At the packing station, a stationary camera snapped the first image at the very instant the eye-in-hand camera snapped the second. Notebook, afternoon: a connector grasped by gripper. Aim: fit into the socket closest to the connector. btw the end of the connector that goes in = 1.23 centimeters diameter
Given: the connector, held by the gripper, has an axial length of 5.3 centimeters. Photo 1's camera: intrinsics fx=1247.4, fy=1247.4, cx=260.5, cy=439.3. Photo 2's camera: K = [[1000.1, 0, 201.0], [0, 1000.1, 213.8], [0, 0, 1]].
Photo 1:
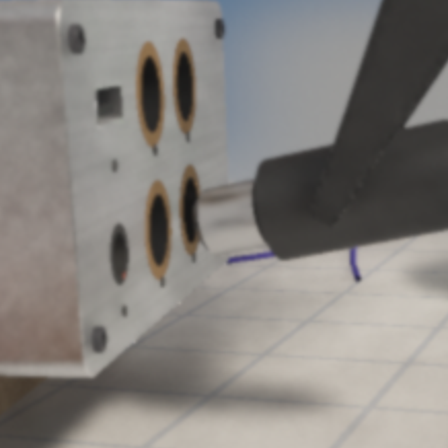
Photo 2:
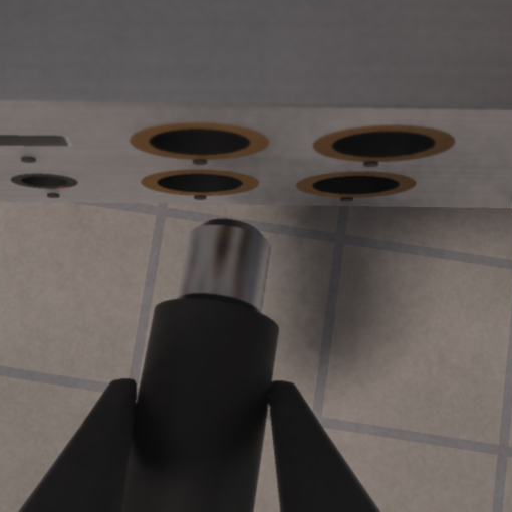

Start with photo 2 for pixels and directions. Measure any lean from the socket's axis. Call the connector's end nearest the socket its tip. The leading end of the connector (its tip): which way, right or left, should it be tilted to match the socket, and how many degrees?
Left, 9°

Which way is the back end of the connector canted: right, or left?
It's canted left.

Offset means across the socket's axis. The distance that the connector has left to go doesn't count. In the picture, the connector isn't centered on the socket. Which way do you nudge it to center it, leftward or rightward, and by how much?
Leftward, 4.7 mm

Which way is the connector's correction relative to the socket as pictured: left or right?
Left

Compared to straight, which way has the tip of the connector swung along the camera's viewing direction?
Away from the camera

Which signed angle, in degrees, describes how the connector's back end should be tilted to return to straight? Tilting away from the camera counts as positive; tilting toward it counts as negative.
+12°

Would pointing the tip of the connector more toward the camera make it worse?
No
